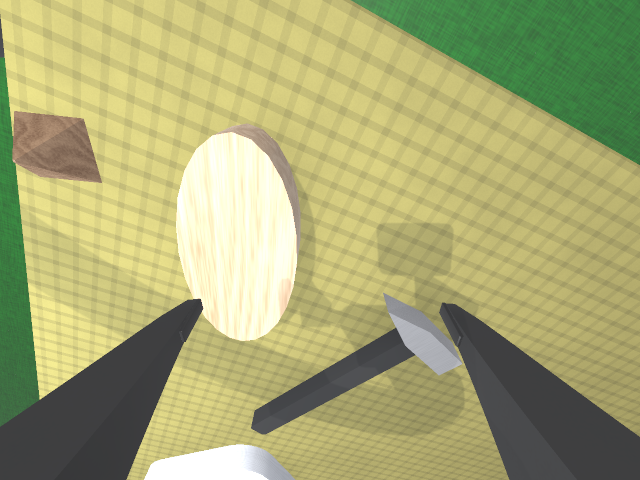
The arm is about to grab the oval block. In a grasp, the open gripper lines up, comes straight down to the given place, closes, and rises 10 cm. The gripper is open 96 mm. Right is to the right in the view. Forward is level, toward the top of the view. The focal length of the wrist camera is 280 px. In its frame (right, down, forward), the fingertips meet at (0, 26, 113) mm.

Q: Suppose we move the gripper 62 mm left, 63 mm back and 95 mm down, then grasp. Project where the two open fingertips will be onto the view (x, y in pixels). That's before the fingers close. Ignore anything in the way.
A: (187, 280) and (305, 282)

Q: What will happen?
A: It's held firmly, and lifts cleanly.

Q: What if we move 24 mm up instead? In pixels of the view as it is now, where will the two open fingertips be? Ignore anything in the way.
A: (174, 353) and (466, 358)

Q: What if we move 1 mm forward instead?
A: (201, 300) and (440, 304)

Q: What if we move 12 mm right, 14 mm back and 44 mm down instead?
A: (258, 268) and (428, 271)

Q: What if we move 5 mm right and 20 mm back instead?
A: (223, 338) and (442, 342)

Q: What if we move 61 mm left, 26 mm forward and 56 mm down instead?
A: (119, 194) and (298, 196)

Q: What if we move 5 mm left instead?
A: (189, 303) and (426, 307)

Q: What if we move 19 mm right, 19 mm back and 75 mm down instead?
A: (279, 248) and (422, 250)

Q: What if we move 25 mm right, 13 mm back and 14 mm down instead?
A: (272, 303) and (477, 307)
